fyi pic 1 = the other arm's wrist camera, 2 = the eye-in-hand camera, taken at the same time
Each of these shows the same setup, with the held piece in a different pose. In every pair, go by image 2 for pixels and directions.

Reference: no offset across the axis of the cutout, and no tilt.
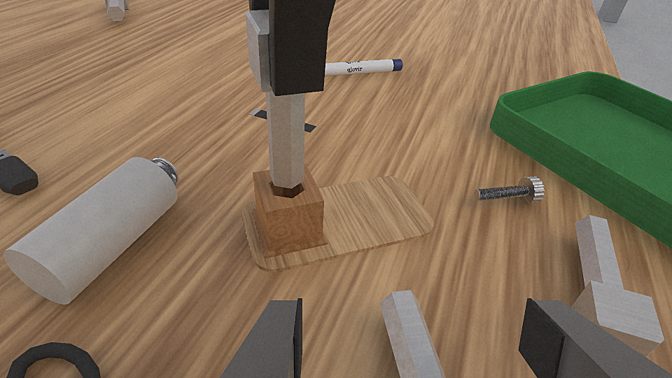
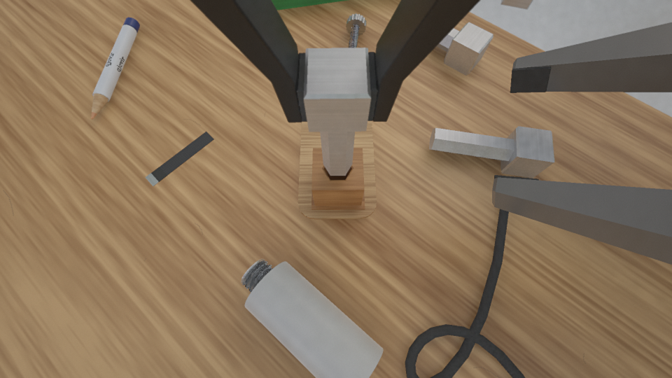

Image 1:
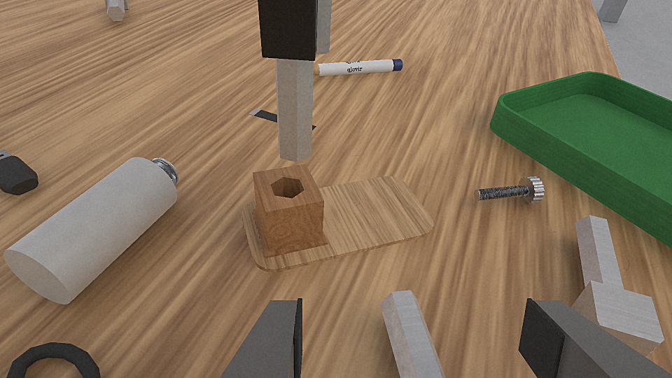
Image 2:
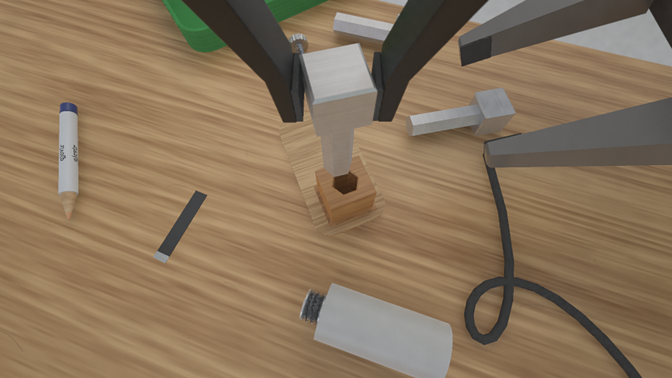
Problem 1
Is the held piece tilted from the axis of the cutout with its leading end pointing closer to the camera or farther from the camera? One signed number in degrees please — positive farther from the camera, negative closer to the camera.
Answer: 0
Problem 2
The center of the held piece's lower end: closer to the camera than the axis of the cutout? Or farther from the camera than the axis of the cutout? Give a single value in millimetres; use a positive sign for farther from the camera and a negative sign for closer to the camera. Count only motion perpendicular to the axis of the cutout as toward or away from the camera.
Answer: 3

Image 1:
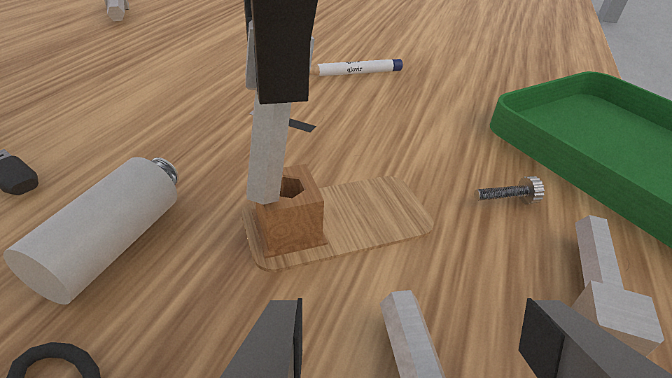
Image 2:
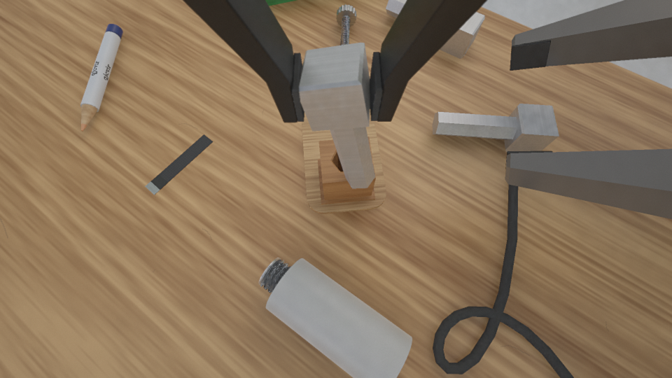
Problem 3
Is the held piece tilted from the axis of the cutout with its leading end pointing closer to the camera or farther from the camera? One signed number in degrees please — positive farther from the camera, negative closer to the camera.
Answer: -9
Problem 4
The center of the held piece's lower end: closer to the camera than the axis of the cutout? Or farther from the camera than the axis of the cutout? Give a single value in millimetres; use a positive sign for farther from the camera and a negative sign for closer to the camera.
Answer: -10
